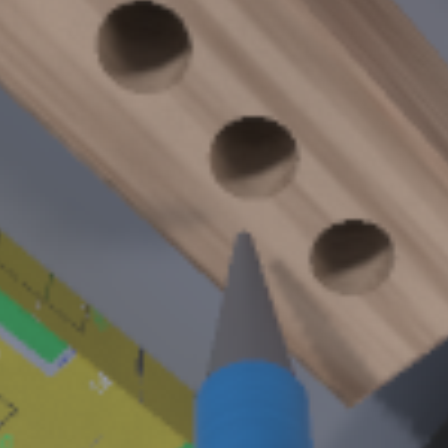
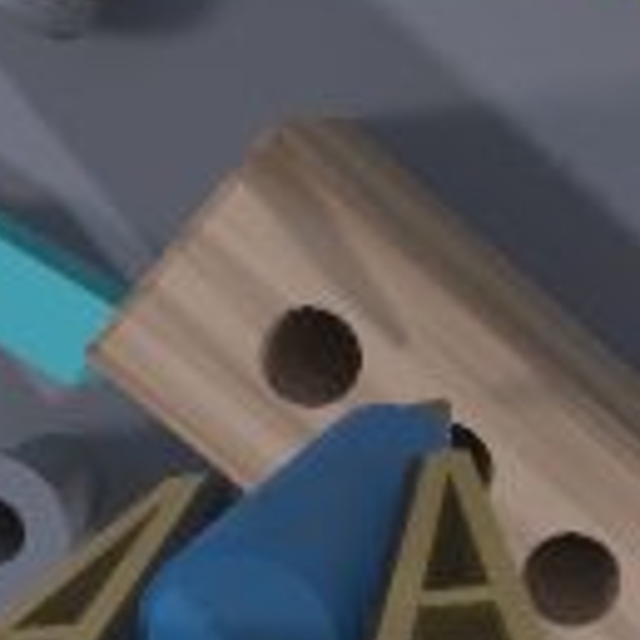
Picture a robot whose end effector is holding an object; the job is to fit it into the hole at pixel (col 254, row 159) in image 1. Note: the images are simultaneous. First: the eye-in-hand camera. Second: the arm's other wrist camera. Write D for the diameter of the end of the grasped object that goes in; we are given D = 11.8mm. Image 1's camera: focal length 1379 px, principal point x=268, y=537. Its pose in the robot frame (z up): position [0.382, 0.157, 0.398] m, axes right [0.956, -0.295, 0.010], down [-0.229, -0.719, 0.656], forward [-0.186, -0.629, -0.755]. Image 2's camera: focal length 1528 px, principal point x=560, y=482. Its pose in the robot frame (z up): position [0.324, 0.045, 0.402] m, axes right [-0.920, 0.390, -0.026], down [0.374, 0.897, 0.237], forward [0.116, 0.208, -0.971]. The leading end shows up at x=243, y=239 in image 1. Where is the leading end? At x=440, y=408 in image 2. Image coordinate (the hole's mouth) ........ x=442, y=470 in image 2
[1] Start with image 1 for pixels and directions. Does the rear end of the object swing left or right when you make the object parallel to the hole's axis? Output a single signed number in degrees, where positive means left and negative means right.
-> 2
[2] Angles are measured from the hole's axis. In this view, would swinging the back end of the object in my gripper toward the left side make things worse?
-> No
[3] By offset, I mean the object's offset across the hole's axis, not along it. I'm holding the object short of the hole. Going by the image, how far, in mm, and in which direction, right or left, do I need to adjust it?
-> 1.4 mm, right
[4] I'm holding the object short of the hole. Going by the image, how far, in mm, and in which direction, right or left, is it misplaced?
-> 1.4 mm, left
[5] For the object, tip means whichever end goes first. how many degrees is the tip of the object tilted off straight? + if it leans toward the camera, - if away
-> +2°
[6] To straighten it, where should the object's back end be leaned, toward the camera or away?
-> It should be leaned toward the camera.
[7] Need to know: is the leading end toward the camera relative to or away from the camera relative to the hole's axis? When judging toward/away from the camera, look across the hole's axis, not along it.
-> away
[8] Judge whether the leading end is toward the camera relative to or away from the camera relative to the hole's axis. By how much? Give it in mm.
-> away, 8.8 mm
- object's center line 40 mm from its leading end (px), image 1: x=252, y=418
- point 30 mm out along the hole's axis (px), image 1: x=254, y=271
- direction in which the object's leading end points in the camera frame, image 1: [-0.04, -0.68, 0.73]
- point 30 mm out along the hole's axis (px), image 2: x=412, y=538
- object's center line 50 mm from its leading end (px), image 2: x=361, y=504
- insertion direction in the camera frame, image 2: [0.03, -0.24, 0.97]
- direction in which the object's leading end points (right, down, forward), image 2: [0.06, -0.21, 0.98]
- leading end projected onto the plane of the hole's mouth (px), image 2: x=446, y=398
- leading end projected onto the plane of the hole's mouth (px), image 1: x=244, y=217
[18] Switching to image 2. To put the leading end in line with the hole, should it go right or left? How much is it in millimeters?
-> left, 0.6 mm
